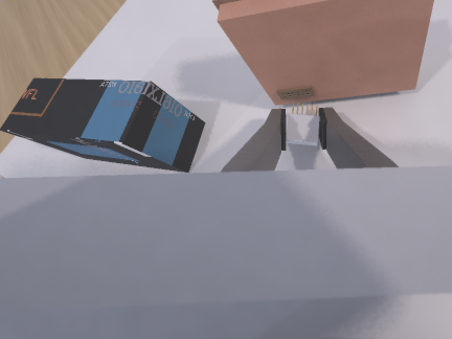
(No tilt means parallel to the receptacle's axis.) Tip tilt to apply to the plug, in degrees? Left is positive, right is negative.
+6°

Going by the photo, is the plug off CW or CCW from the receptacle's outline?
It's off 15° CW.

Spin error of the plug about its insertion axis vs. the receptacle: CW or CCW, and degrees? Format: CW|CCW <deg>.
CW 15

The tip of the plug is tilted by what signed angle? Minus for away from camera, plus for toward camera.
+5°

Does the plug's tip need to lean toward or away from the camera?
It needs to lean away from the camera.

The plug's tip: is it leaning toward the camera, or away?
toward

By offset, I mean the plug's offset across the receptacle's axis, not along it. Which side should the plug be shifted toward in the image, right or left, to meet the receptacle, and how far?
Left, 5.1 mm

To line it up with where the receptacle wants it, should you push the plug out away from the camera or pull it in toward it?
Pull in

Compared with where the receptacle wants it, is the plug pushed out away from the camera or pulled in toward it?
Pushed out

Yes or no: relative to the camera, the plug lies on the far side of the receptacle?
Yes
